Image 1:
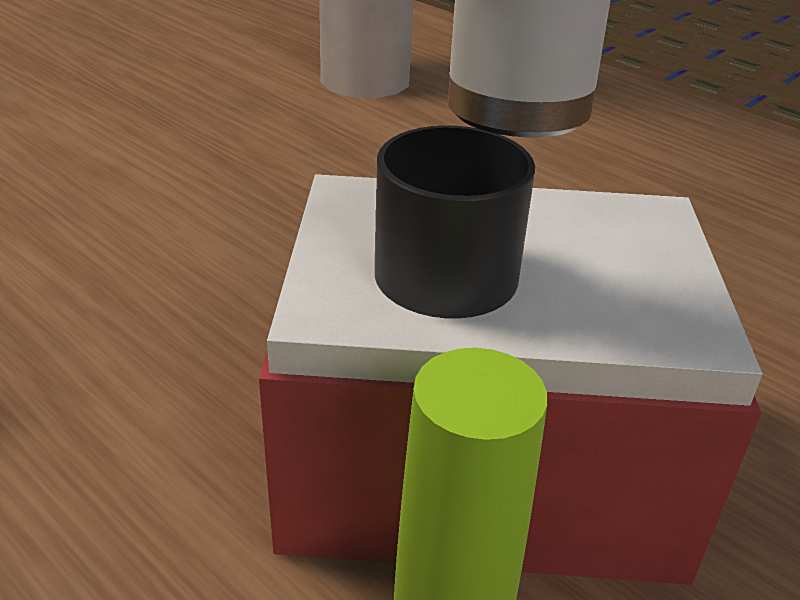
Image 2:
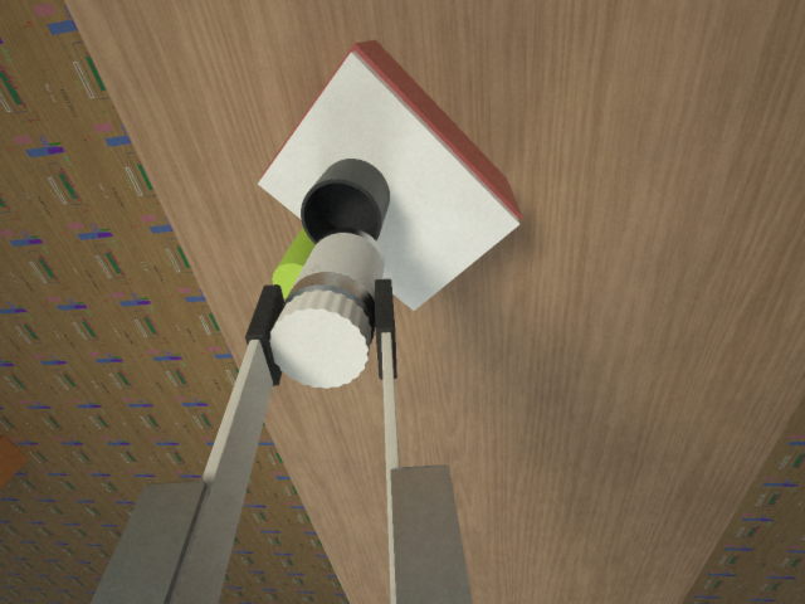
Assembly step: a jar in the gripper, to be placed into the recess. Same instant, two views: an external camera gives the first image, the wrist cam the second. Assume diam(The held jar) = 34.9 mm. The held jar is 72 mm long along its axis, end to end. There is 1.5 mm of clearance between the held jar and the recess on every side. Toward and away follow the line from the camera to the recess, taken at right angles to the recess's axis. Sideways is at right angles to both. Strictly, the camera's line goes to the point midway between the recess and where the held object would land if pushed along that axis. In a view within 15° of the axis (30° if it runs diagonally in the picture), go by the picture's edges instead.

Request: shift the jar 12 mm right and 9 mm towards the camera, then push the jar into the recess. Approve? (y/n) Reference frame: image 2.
No. That move goes the wrong way. Tilt the jar's tail end 5.1 degrees away from the camera, pivoting on its leading end. Move the jar 12 mm left and 9 mm towards the camera. Then slide it straight in.
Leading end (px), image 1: (518, 114)
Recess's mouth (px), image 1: (456, 159)
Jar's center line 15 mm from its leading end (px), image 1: (525, 53)
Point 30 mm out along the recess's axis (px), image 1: (465, 47)
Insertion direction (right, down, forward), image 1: [-0.04, 0.80, 0.60]
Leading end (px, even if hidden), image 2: (349, 260)
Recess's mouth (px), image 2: (340, 220)
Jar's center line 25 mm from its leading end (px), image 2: (341, 284)
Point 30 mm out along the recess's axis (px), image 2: (326, 247)
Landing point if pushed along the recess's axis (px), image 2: (355, 245)
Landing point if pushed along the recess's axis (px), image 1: (510, 173)

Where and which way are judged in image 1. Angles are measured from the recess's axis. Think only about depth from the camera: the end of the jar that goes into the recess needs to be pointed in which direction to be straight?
Away from the camera
